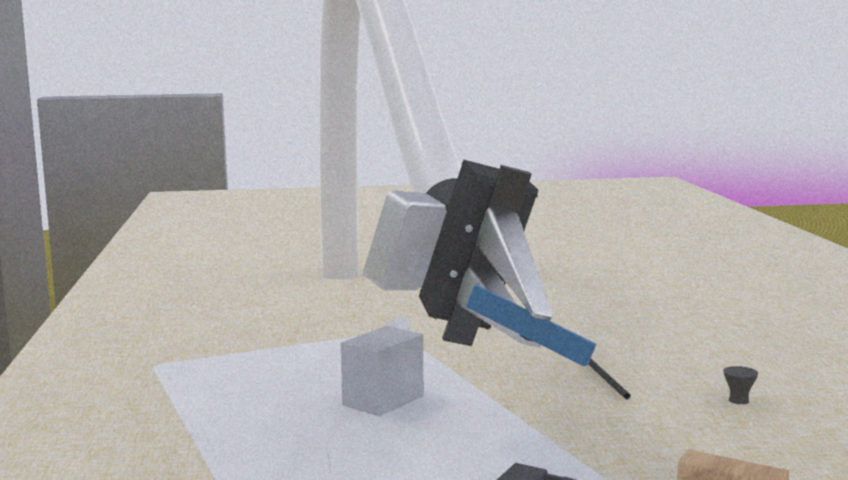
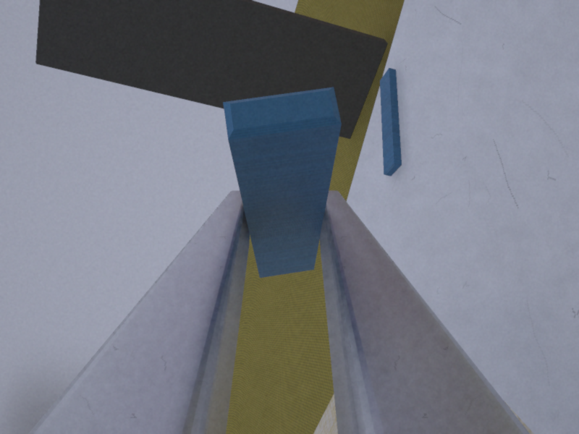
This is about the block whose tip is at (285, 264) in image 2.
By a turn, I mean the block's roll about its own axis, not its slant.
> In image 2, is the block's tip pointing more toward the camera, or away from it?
away
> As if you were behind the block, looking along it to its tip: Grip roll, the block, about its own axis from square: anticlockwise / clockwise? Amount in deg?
anticlockwise, 9 degrees
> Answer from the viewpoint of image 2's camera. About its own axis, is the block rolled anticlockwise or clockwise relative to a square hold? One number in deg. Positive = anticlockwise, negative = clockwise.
9
